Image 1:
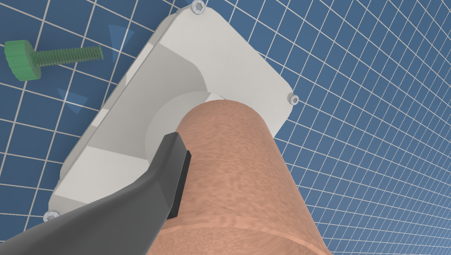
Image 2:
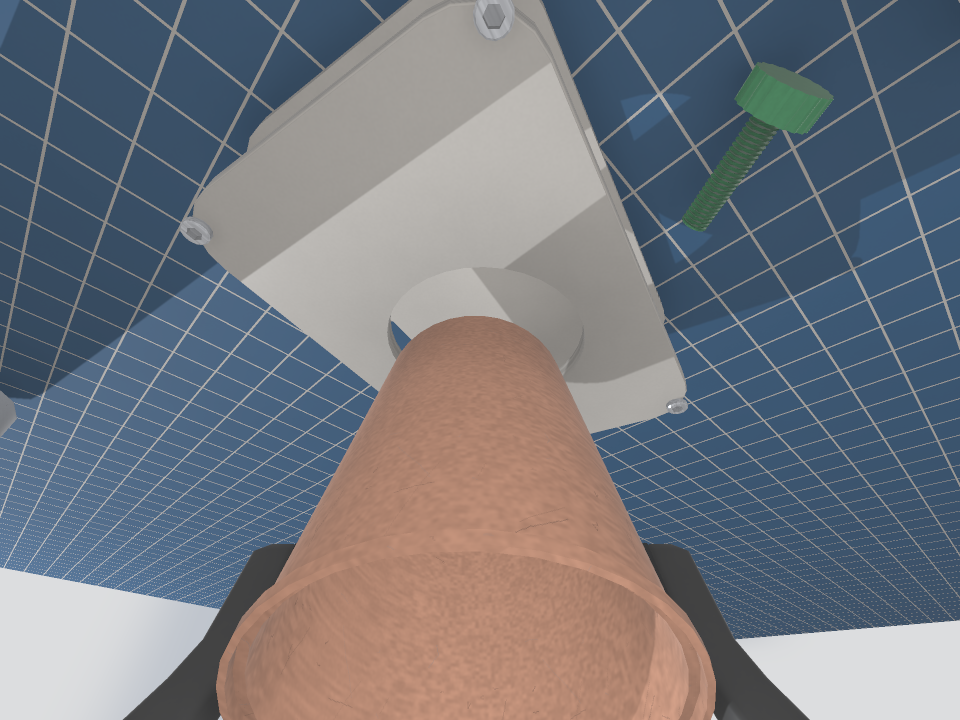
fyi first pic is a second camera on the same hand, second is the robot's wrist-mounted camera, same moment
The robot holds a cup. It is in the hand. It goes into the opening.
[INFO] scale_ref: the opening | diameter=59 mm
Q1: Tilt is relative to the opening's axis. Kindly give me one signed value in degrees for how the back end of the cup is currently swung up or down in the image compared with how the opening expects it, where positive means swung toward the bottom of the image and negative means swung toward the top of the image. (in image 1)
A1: +6°
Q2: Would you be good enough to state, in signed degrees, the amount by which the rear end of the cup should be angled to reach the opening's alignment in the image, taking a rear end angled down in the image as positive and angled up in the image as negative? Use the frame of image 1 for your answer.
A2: -6°
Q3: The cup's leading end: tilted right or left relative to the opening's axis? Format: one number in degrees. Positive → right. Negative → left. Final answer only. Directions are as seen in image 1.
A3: 24
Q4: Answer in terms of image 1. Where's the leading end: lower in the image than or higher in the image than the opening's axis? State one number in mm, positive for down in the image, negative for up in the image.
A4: -1
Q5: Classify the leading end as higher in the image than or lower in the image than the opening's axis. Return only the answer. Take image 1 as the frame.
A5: higher
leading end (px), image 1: [222, 145]
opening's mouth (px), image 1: [198, 141]
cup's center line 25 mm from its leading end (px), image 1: [222, 171]
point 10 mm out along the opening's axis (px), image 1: [203, 148]
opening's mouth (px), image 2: [485, 346]
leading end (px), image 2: [475, 398]
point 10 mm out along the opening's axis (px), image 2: [483, 371]
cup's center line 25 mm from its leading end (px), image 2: [474, 447]
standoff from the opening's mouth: 12 mm
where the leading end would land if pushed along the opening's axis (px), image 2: [477, 366]
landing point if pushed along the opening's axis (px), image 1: [214, 137]
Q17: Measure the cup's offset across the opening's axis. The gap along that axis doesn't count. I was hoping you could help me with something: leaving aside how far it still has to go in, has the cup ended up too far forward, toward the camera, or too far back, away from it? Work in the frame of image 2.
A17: back
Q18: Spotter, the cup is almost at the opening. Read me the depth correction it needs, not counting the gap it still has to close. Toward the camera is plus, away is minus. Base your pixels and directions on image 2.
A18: +10 mm
